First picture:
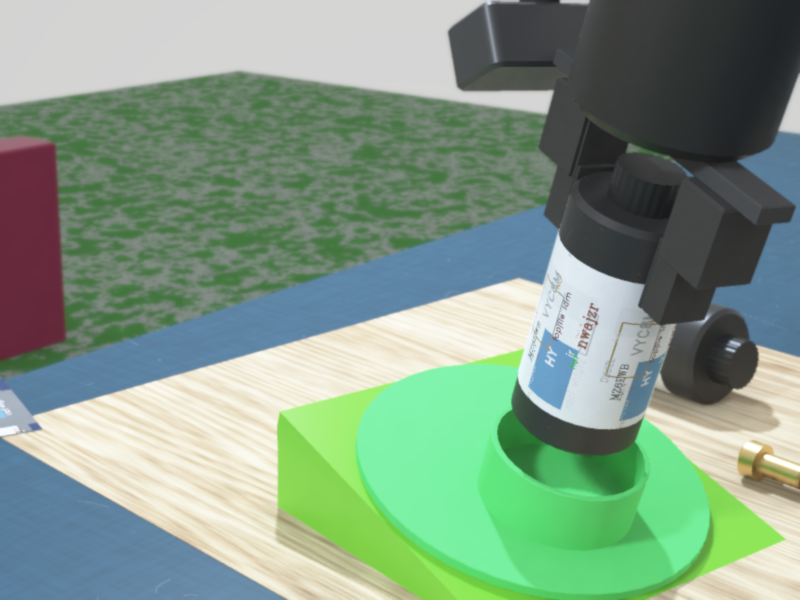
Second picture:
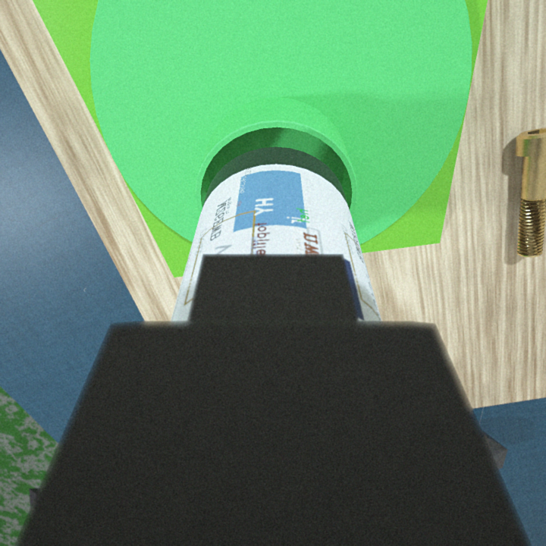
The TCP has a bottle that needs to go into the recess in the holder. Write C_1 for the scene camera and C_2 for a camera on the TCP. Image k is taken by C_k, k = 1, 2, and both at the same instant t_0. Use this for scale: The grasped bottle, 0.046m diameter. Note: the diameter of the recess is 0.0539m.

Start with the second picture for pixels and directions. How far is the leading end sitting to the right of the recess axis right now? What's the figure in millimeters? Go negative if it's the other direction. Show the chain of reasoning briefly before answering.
Leading end at (275, 212), recess at (276, 203)
Gap along the axis ≈ 10.3 mm
Pushed straight in, it lands at (275, 196)
Its miss has a component of 0.9 px left
Scale that way ≈ 2.81 px/mm
Offset = 0.9 / 2.81 = 0.3 mm
Answer: -0.3
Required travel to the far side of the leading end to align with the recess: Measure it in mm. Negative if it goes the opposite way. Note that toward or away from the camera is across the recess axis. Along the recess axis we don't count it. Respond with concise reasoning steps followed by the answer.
The second picture: leading end at (275, 212), recess at (276, 203)
The first picture: leading end at (573, 418), recess at (571, 447)
Let g be the gap along the axis, d the offset away from the second picture's camera, and s the offset to the right in the second picture
s ≈ -0.3 mm
In the second picture it looks 2.8 mm out along the axis: 0.53 g + 0.85 d = 2.8
In the first picture it looks 9.7 mm out along the axis: 0.83 g - 0.4 d + 0.39 s = 9.7
Solving: g = 10.3 mm, d = -3.1 mm
Answer: +3.1
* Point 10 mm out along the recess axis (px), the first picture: (578, 424)
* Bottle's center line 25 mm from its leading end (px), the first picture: (591, 360)
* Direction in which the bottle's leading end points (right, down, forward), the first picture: [-0.19, 0.84, 0.50]
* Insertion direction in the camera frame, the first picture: [-0.20, 0.84, 0.50]
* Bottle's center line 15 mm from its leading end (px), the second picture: (275, 239)
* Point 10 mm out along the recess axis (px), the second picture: (276, 219)
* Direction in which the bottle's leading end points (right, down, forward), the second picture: [0.00, -0.68, 0.73]
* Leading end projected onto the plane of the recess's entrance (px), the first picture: (565, 442)
